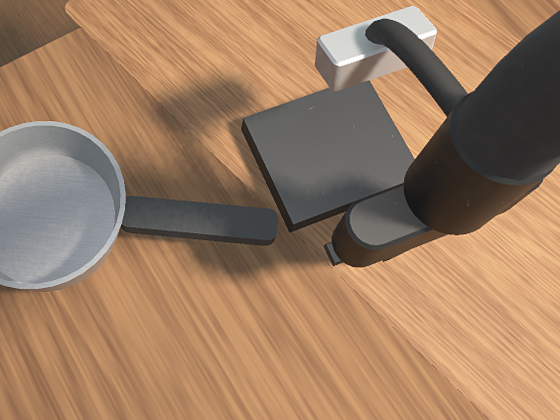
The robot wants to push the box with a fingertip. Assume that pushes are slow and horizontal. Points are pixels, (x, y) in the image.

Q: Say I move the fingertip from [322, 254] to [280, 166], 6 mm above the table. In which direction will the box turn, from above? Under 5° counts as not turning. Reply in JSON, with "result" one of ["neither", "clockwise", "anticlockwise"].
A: {"result": "clockwise"}
